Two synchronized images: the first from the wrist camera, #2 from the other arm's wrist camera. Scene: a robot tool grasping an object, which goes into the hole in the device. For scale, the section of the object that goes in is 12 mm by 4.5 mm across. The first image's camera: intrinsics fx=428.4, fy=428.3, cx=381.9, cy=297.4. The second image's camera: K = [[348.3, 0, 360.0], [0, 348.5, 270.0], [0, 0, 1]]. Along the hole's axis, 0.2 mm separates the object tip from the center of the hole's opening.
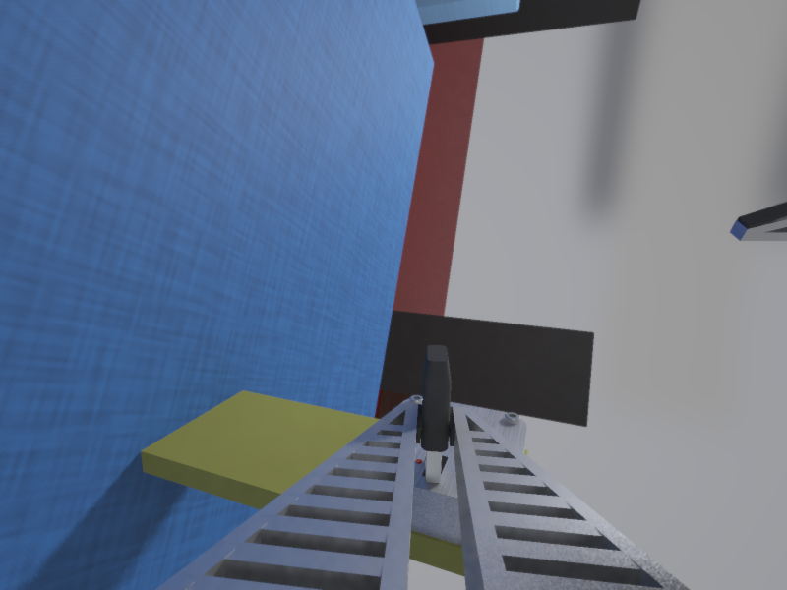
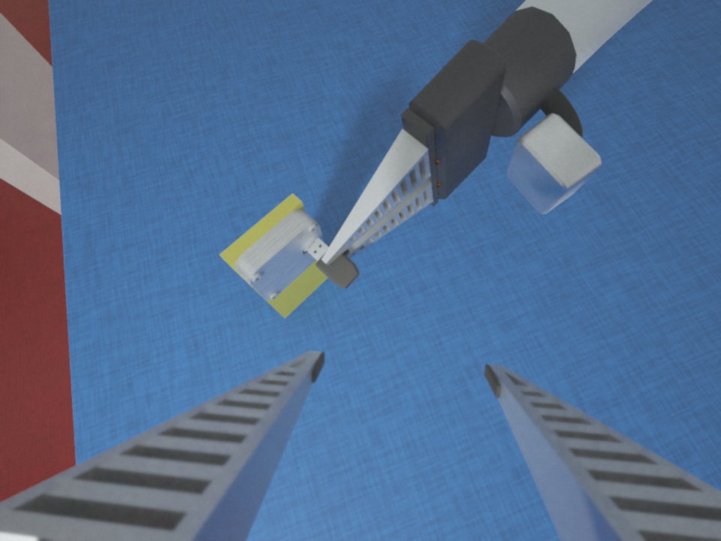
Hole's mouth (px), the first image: [435, 466]
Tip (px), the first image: [432, 470]
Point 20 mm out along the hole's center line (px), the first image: [438, 407]
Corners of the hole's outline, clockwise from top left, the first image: [432, 453], [448, 457], [438, 480], [421, 475]
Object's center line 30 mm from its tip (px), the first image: [436, 379]
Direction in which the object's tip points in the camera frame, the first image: [-0.01, 0.98, 0.22]
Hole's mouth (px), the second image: [309, 247]
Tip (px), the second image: [313, 244]
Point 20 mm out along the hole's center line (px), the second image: [330, 265]
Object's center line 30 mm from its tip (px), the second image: [343, 272]
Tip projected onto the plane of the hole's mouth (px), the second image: [313, 244]
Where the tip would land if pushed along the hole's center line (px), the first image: [432, 471]
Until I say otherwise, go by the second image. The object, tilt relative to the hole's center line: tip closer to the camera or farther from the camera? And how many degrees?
0°
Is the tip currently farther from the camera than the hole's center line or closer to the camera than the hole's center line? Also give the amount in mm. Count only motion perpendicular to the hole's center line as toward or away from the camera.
Farther, 0.7 mm
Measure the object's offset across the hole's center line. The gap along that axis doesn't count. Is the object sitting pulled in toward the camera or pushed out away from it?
Pushed out away from the camera, 0.7 mm.
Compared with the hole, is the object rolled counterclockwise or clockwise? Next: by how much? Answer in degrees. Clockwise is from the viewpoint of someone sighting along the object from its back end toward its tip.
Counterclockwise, 16°
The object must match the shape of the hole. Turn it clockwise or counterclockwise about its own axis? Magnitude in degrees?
Clockwise, 16°
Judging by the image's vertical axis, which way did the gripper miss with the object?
Up
